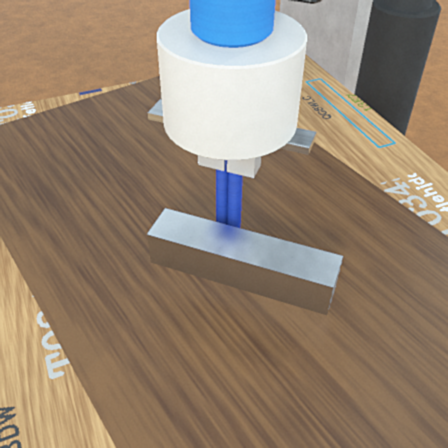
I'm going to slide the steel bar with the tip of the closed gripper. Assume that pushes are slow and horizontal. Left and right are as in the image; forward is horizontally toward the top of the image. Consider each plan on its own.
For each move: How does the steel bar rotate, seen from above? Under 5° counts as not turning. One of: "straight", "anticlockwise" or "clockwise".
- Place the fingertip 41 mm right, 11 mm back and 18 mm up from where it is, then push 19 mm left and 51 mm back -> clockwise
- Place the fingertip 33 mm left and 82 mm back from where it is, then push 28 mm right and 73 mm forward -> clockwise
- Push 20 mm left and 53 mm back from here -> anticlockwise
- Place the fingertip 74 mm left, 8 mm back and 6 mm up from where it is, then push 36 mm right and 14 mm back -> straight
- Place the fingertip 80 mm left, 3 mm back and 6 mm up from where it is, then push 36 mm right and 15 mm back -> straight
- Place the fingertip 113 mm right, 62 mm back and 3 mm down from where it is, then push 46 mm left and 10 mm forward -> straight
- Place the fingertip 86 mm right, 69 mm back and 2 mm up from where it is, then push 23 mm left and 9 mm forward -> straight
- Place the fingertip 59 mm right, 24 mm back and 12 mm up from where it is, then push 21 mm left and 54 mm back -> clockwise
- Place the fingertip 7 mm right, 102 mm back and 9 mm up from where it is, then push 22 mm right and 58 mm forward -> anticlockwise
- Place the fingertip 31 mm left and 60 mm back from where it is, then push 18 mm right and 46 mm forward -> clockwise
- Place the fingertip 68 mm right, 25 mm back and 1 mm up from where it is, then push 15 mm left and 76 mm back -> clockwise
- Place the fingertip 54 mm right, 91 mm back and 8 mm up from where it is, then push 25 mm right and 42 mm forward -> anticlockwise
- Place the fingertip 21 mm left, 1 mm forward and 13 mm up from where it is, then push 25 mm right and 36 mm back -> anticlockwise
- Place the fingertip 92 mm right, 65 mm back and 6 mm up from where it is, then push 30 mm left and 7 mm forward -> straight
